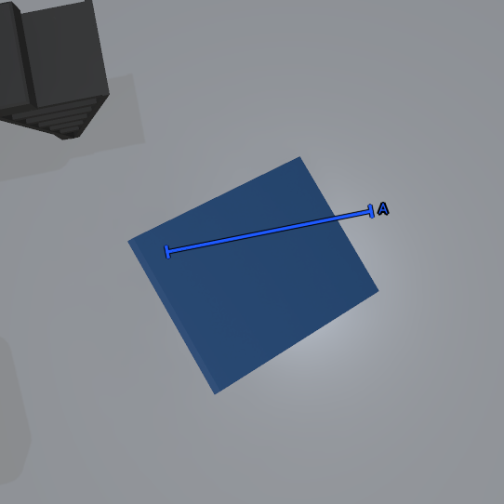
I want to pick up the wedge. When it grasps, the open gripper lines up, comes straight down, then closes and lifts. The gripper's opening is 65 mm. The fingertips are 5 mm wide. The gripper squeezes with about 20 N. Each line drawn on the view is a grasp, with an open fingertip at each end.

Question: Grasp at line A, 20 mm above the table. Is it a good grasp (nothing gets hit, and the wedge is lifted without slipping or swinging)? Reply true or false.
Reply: false
